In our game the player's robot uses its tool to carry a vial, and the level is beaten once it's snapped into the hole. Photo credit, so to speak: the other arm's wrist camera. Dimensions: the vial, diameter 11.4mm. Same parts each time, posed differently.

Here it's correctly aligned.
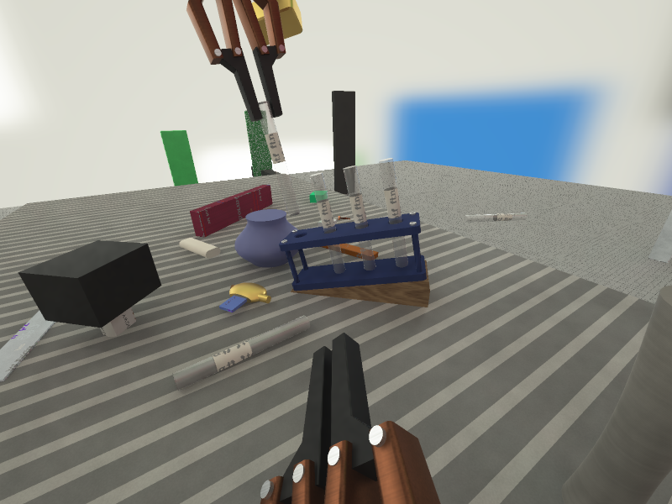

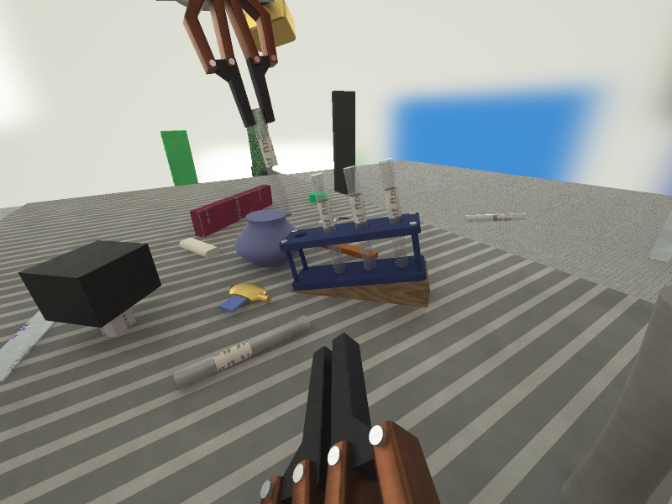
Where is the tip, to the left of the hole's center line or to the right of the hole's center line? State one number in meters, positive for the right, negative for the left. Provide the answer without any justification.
-0.0072

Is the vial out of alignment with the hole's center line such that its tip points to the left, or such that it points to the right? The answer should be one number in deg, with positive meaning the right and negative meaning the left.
0

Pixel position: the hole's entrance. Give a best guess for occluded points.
[300, 235]

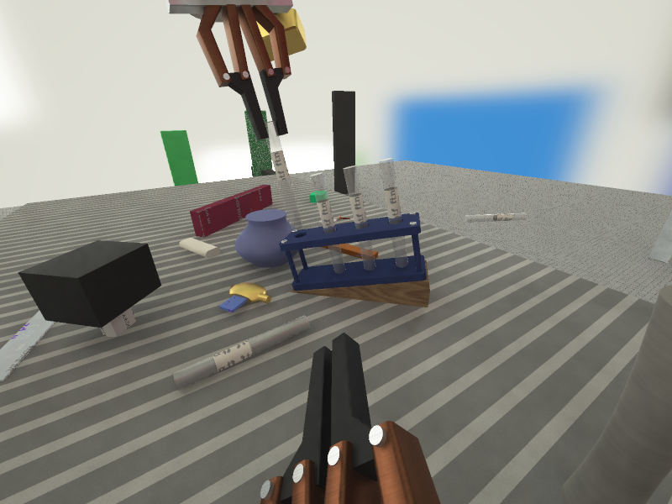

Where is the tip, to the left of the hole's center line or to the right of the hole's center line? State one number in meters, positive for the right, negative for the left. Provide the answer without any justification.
-0.0011

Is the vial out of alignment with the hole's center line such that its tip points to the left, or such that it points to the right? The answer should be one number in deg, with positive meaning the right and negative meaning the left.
-1

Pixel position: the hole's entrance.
[300, 235]

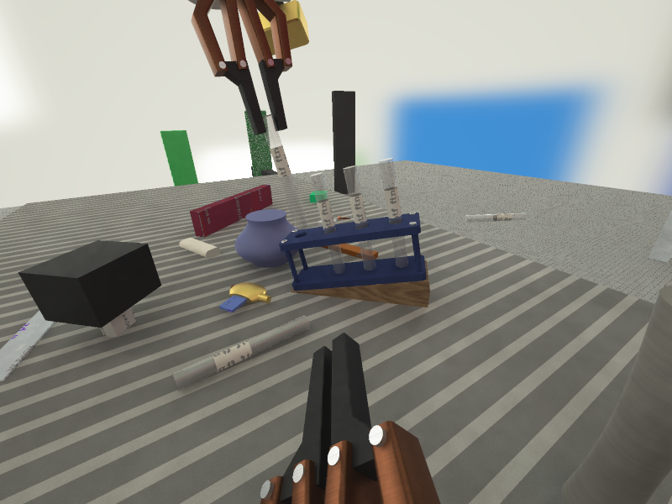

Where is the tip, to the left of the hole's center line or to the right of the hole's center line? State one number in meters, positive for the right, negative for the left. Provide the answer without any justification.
0.0035

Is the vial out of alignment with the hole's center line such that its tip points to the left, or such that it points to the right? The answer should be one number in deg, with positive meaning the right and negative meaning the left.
2

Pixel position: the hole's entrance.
[300, 235]

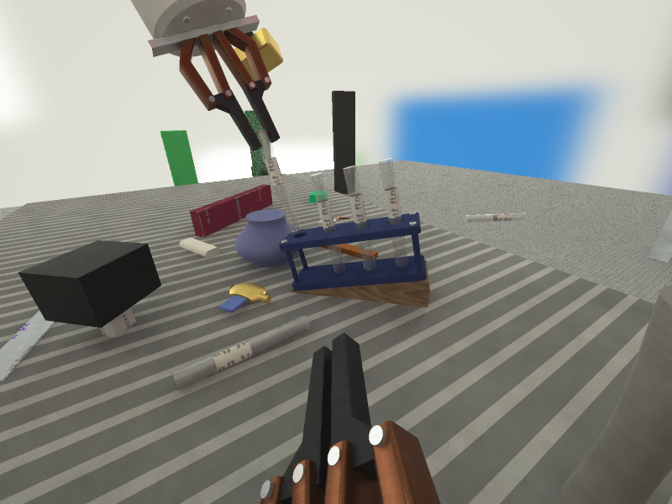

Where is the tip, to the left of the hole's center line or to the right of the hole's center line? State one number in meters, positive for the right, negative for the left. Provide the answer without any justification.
-0.0037

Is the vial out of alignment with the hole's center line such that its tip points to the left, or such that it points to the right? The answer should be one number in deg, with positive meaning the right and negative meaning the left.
3

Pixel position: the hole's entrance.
[300, 235]

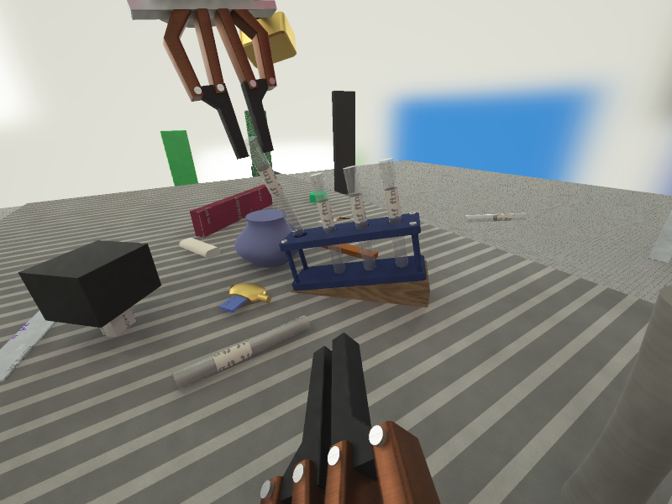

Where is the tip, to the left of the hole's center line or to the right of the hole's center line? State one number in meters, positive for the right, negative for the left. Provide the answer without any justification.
-0.0009

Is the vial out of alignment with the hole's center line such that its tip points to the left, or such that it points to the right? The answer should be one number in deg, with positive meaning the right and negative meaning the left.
10

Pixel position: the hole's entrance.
[300, 235]

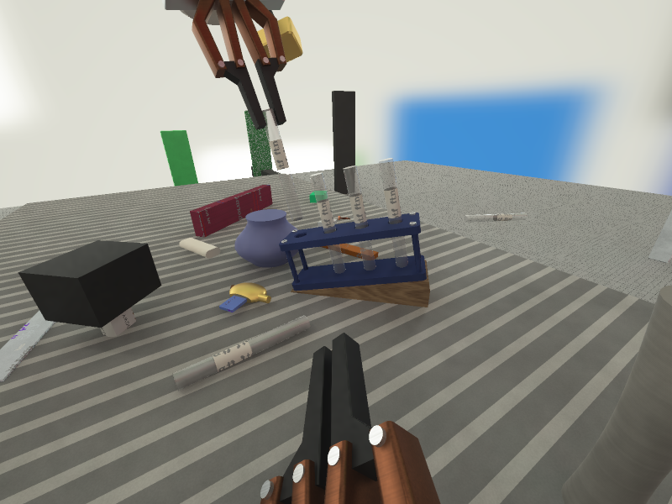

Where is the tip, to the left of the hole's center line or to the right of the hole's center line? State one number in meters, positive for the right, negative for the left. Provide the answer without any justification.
0.0017

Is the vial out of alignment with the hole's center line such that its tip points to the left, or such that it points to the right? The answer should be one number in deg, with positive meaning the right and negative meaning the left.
0

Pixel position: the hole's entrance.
[300, 235]

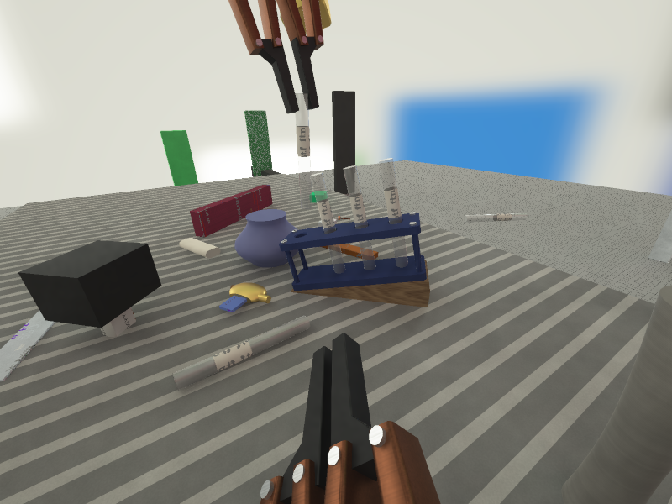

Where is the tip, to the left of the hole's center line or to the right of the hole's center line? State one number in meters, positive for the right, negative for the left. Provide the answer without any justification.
0.0130

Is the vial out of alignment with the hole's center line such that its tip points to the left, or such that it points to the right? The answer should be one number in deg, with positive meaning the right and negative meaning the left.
-12

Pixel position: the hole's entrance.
[300, 235]
